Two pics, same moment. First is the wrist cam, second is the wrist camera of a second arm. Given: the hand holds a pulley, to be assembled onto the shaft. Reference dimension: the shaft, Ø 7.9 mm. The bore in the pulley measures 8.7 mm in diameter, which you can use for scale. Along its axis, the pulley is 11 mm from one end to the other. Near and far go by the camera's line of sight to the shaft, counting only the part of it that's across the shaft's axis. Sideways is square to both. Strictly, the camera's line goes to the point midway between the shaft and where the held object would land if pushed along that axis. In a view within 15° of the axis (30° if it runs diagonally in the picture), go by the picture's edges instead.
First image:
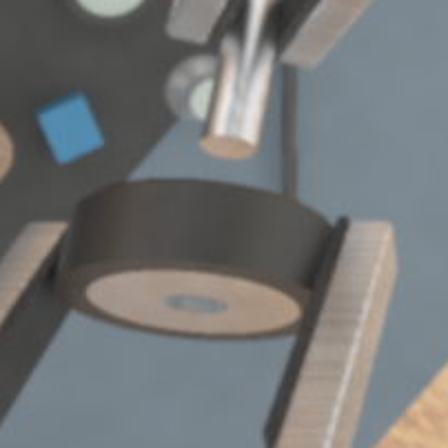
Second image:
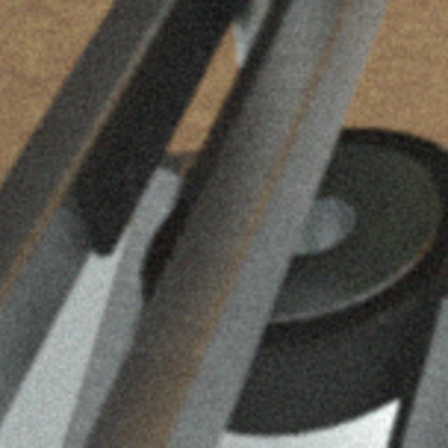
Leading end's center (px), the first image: (211, 226)
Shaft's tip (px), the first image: (228, 146)
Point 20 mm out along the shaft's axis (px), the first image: (200, 281)
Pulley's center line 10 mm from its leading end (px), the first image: (197, 295)
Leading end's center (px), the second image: (314, 225)
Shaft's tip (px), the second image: (292, 161)
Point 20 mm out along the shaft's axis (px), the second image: (311, 310)
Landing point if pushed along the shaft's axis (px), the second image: (304, 142)
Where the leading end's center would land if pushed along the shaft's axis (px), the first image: (225, 155)
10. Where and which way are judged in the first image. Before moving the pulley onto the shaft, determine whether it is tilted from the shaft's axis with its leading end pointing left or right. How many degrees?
0°
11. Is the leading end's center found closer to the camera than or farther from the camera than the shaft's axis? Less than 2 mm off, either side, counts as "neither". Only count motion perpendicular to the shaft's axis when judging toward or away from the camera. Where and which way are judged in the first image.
Farther
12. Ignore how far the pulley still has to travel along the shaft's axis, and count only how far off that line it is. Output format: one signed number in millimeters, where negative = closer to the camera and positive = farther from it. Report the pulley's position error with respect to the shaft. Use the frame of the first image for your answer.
3.1
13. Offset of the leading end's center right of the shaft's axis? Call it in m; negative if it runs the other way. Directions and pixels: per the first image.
-0.0001
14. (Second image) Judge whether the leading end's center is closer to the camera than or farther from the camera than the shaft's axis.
Farther
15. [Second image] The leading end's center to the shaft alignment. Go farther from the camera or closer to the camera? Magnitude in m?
Closer, 0.0028 m
